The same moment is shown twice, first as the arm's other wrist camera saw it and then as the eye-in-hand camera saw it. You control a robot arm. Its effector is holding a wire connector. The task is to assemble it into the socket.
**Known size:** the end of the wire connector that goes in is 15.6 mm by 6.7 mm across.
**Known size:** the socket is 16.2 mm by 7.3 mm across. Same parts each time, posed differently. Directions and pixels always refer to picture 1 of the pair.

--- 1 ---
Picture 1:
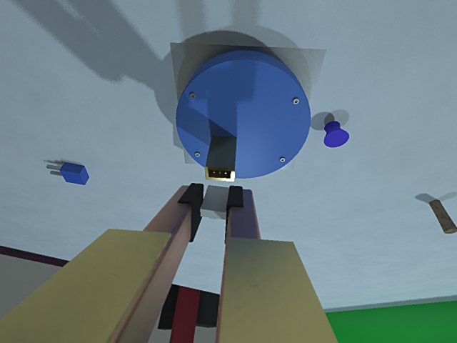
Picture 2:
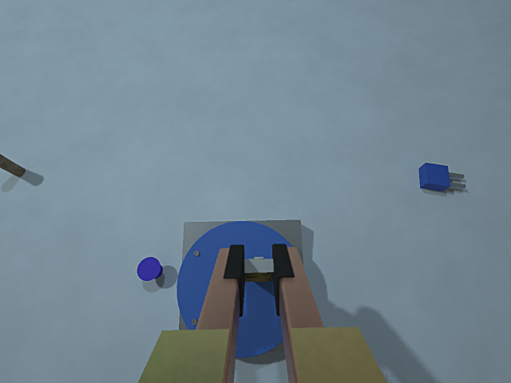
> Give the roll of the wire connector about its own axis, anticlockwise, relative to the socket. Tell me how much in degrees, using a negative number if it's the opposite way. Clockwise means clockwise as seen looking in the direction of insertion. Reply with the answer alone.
0
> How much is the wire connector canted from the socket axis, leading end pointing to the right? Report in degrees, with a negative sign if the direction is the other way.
+5
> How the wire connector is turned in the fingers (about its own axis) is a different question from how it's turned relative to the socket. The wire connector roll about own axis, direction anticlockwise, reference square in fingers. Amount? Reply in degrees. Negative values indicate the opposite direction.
0
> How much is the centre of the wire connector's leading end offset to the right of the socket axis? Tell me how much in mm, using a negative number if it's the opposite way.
+1.1

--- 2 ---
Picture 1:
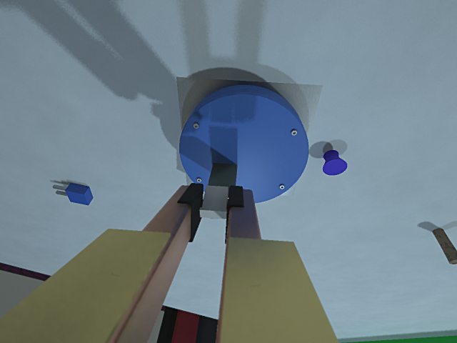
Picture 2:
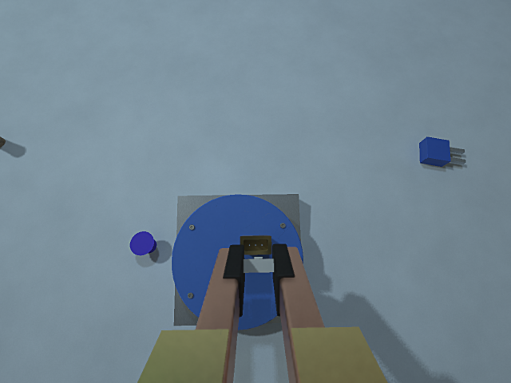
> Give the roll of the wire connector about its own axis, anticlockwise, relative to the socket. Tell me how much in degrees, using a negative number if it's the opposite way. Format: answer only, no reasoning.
0
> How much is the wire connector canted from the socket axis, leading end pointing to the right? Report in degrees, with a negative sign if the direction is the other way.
-2
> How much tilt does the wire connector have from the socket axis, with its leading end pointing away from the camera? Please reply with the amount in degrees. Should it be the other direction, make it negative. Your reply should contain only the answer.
-4
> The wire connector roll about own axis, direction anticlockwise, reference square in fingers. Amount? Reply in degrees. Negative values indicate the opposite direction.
0
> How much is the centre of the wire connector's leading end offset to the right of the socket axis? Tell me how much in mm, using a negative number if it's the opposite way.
-3.1

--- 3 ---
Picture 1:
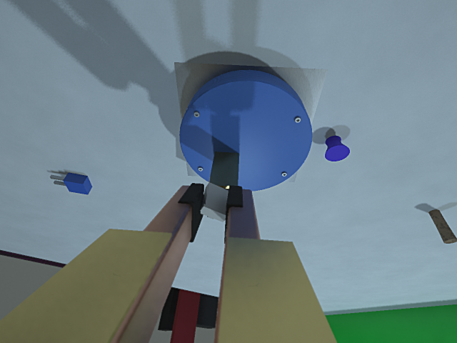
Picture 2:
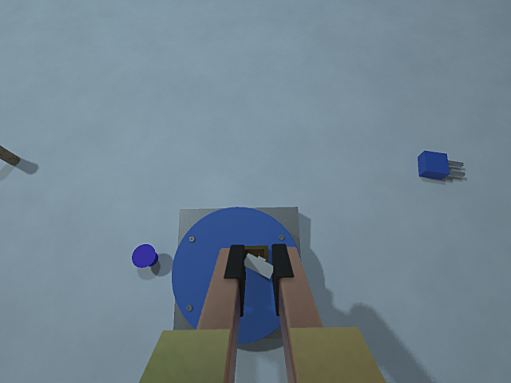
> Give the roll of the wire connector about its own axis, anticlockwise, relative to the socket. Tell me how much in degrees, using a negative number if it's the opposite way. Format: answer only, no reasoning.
-27
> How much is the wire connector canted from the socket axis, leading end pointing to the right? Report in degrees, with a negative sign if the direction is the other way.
0
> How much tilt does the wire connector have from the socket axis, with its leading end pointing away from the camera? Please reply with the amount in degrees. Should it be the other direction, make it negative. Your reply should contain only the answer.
0
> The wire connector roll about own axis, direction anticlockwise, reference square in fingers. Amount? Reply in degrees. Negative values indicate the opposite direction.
-27
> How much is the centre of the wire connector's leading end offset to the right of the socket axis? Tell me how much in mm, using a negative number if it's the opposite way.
-4.3
